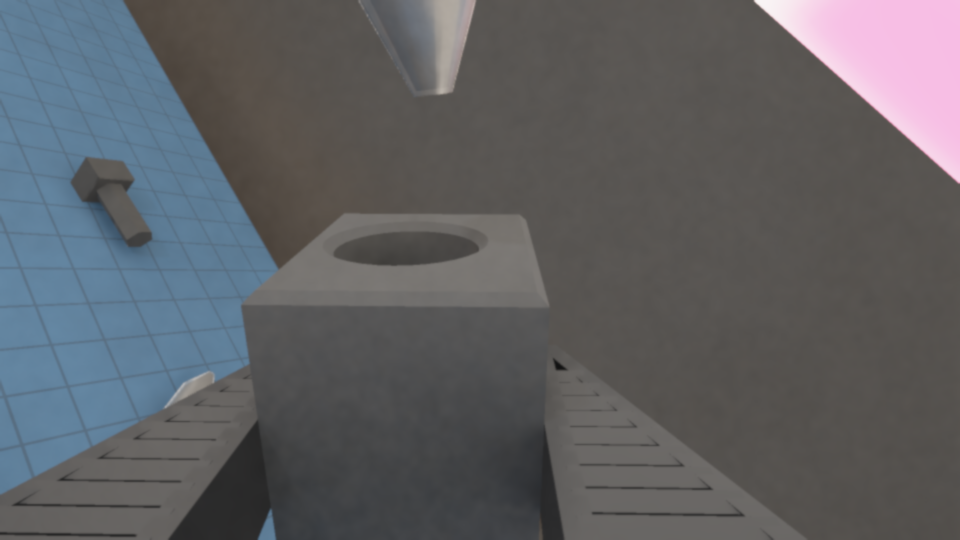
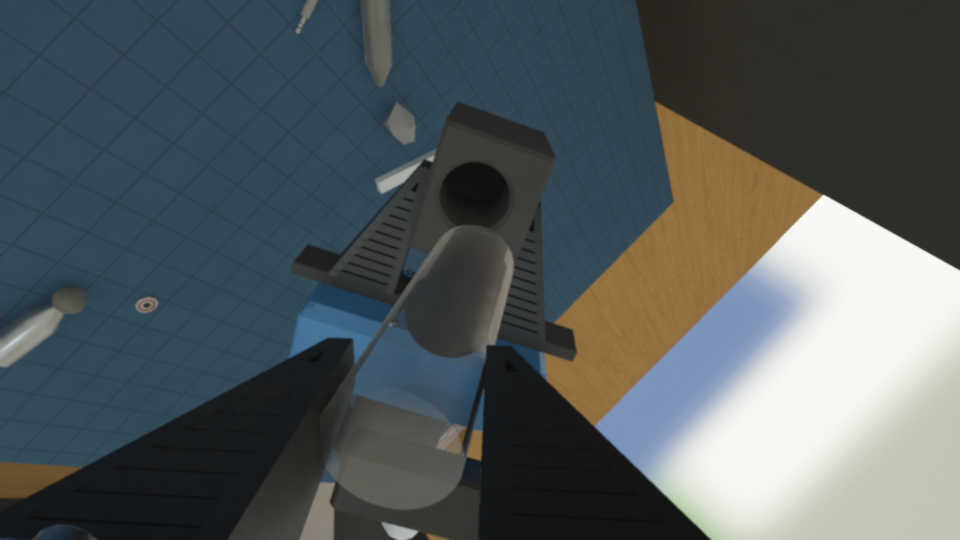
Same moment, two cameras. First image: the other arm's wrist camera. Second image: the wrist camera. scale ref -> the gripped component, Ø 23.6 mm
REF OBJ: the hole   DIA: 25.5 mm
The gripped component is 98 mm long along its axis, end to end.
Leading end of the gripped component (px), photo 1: (433, 94)
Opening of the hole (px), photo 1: (406, 240)
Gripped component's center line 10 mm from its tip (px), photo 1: (423, 23)
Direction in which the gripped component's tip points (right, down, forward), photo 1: [0.12, 0.93, 0.34]
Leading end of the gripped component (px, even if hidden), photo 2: (483, 239)
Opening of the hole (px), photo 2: (474, 198)
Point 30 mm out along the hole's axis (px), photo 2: (470, 225)
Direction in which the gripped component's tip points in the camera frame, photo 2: [0.15, -0.38, 0.91]
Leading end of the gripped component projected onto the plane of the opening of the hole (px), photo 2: (485, 216)
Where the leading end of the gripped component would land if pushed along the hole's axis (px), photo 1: (436, 248)
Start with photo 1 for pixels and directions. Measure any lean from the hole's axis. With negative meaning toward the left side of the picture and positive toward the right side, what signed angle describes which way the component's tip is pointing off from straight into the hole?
+7°
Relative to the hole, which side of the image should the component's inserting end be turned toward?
Left
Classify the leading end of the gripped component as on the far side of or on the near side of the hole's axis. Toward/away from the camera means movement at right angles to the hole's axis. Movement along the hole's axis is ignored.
Near side
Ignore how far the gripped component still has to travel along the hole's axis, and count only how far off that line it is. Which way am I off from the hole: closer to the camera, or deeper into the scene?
Closer to the camera.
